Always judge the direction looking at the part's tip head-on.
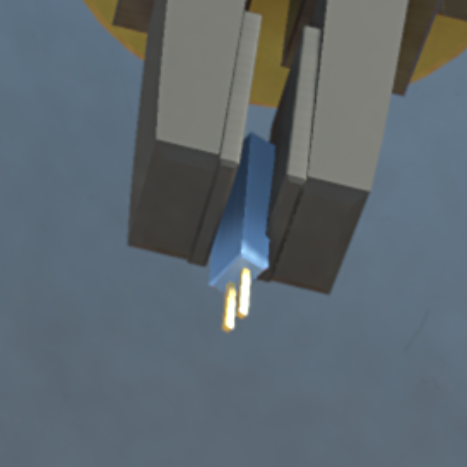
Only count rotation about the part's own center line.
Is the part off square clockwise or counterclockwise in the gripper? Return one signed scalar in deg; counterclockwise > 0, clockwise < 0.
-22
